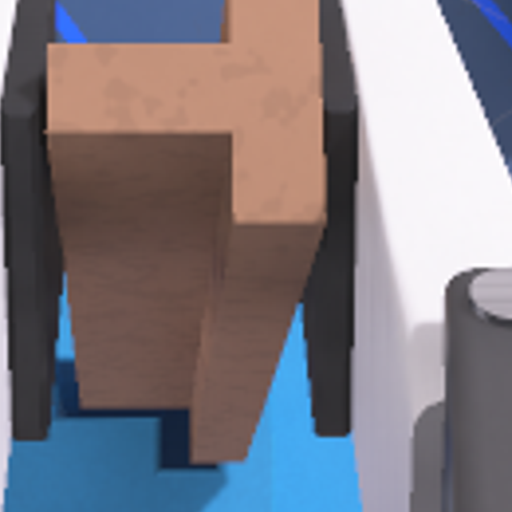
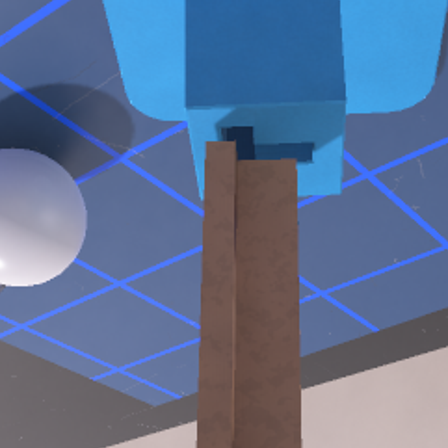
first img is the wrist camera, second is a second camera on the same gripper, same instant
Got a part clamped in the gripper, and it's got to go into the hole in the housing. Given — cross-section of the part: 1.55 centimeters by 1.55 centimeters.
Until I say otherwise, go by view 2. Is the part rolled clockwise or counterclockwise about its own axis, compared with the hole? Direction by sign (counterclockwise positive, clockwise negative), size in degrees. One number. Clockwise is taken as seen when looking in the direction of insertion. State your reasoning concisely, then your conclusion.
Across its tip, its midline runs from (209, 170) to (296, 168)
Matched to the hole, that would run from (209, 170) to (296, 168)
So it's rolled about 0°
=> 0

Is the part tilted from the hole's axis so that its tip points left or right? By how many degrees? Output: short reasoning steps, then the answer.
Tip at (253, 169)
50 mm back along its center line: (251, 425)
If it were straight, that would be at (259, 432)
The difference has a component of 7.6 px left
At about 6.31 px/mm, that's 7.6 / 6.31 = 1.2 mm
Its back end leans asin(1.2 / 50) = 1° that way, so its tip points right
=> 1° right

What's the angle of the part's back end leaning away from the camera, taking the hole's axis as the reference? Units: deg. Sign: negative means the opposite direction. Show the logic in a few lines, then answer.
If it were straight, the part would be seen about 54° from end-on
It's seen about 51° from end-on
Its back end leans 54 - 51 = 3° towards the camera, so its tip points away from the camera
=> -3
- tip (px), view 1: (162, 379)
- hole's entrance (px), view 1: (134, 387)
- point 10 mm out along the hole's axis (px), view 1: (131, 362)
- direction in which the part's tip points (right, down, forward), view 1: [-0.04, 0.41, 0.91]
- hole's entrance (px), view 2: (268, 155)
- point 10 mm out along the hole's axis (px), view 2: (270, 202)
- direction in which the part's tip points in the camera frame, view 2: [-0.01, -0.91, 0.41]
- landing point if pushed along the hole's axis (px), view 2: (252, 155)
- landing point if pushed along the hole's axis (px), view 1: (163, 386)

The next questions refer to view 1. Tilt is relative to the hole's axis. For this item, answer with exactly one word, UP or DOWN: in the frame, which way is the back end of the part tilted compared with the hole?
DOWN

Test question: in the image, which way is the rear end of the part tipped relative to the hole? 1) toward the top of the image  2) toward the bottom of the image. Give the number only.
2
